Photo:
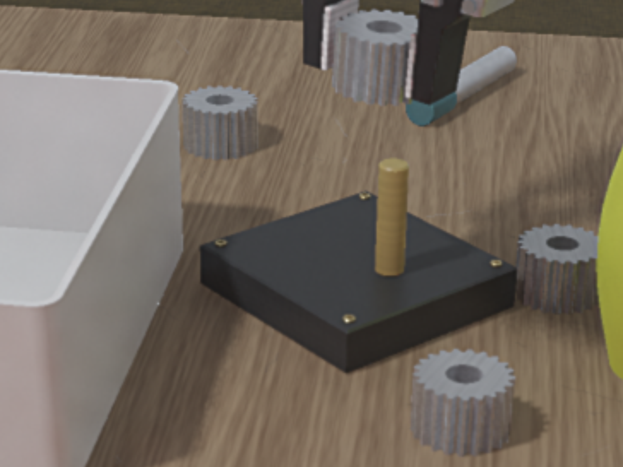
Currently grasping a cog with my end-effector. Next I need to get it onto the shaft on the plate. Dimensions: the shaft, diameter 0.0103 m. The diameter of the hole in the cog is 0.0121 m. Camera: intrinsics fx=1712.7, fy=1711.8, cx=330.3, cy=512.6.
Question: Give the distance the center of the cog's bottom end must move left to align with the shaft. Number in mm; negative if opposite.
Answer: -6.0

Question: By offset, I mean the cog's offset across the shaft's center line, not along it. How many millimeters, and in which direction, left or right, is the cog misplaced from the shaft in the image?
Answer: 6.0 mm, left

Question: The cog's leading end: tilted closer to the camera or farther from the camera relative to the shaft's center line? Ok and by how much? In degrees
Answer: 1 deg farther

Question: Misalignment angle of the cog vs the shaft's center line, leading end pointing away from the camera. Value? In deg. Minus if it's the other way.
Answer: 1

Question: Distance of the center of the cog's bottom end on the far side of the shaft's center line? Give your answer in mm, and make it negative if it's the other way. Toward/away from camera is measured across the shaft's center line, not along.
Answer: 4.9

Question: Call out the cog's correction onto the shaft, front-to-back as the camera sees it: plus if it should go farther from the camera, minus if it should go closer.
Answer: -4.9 mm

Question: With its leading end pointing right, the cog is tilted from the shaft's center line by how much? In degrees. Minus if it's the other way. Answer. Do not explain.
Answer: -3
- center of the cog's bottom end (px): (379, 87)
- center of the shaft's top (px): (394, 163)
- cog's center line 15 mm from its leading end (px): (383, 44)
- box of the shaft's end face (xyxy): [381, 158, 407, 168]
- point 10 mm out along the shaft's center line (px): (395, 135)
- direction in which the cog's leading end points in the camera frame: [-0.06, 0.81, 0.59]
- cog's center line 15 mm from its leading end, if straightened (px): (381, 43)
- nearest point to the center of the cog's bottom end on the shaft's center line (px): (397, 93)
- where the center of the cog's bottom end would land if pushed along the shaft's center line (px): (377, 157)
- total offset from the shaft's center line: 7.7 mm
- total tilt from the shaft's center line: 3 deg
